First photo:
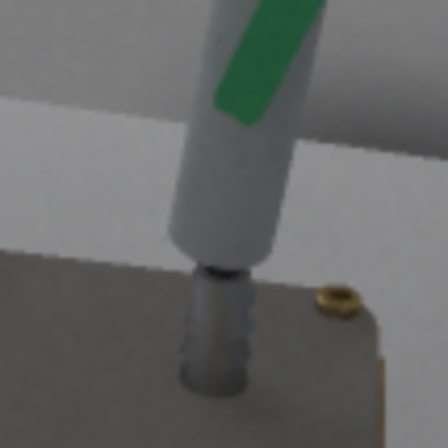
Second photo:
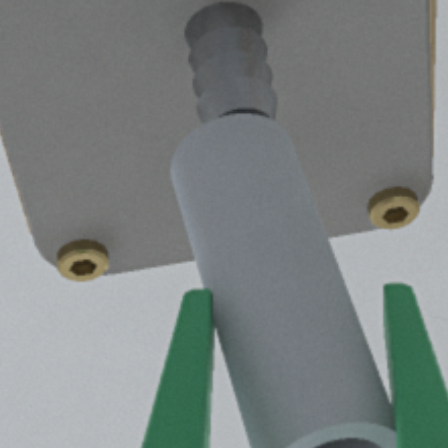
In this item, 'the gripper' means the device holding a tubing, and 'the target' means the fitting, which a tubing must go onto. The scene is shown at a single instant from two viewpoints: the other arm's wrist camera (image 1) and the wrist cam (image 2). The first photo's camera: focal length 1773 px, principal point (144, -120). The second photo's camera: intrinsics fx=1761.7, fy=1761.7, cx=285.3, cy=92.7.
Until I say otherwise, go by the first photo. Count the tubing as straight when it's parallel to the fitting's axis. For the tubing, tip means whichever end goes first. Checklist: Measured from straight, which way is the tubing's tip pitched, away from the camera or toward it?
The tip is pitched 6° away from the camera.

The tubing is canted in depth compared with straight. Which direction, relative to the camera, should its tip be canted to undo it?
Toward the camera

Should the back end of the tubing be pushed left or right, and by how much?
Left, 6°

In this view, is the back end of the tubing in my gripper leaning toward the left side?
No
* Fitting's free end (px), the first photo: (222, 269)
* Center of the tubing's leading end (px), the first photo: (219, 239)
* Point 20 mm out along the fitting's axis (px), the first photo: (235, 121)
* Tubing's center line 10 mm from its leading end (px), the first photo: (233, 170)
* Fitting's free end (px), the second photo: (241, 130)
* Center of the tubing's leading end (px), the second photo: (231, 160)
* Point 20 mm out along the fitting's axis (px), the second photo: (268, 278)
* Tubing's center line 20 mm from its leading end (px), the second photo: (276, 293)
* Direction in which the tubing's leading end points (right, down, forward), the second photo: [-0.24, -0.63, 0.74]
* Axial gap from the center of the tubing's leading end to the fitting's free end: 3.3 mm
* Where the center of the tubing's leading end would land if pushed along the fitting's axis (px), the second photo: (227, 137)
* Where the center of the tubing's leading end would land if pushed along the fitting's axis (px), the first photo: (217, 263)
